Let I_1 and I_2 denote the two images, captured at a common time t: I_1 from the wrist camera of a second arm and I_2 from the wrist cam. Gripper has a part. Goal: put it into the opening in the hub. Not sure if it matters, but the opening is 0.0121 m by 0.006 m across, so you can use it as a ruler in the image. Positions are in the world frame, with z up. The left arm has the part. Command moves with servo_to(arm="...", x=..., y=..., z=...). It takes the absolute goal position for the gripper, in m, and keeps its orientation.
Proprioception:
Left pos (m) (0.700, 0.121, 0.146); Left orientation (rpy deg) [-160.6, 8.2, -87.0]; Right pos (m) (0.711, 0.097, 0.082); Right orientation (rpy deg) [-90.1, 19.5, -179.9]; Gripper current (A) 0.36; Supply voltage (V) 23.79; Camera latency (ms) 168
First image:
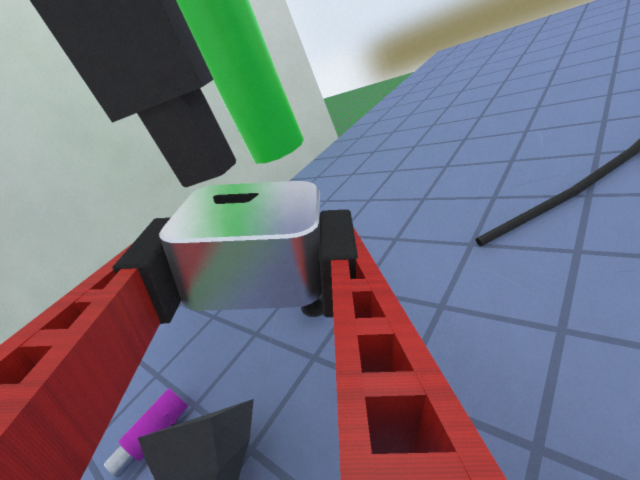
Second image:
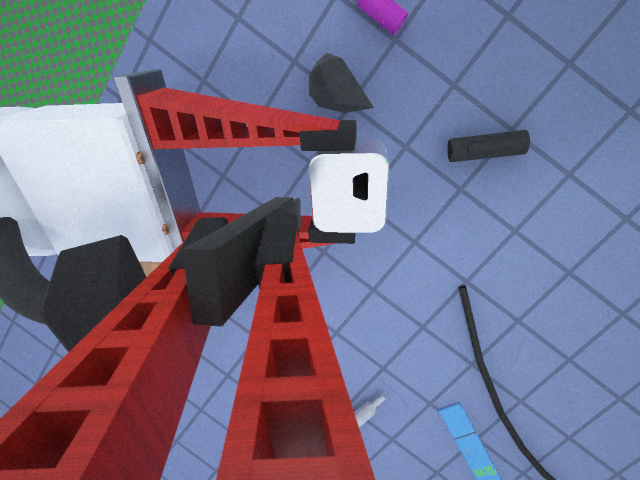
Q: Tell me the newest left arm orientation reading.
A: [-160.6, 8.2, -87.0]
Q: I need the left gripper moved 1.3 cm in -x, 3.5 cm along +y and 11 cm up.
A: servo_to(arm="left", x=0.687, y=0.156, z=0.256)
